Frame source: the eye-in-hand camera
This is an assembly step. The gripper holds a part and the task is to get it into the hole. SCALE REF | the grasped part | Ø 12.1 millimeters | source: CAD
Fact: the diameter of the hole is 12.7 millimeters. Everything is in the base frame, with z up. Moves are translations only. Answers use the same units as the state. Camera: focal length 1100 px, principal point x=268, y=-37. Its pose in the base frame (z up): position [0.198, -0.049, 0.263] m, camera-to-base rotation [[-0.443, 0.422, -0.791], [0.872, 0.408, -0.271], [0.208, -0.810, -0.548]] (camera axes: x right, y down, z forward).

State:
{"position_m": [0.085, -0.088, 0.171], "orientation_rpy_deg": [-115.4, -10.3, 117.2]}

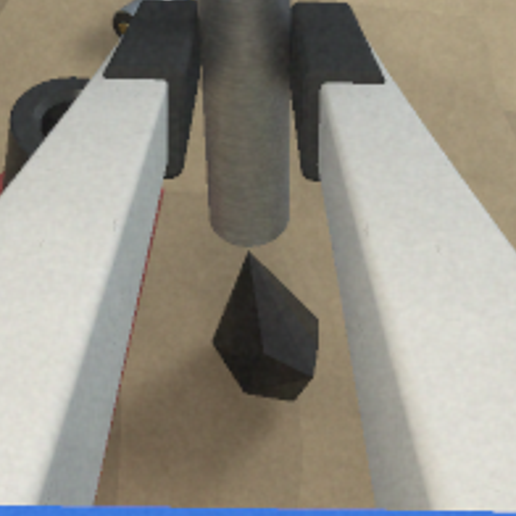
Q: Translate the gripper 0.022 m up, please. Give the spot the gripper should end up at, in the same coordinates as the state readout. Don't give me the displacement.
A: [0.085, -0.088, 0.193]
